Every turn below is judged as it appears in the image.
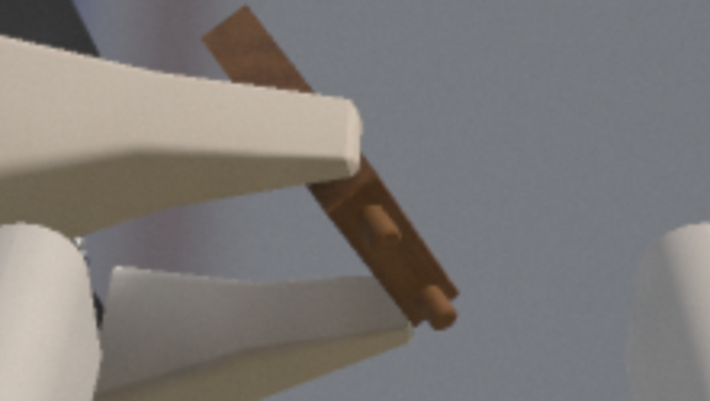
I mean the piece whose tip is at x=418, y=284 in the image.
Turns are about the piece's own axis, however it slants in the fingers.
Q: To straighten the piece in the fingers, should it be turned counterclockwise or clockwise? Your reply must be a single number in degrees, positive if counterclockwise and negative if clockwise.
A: -11
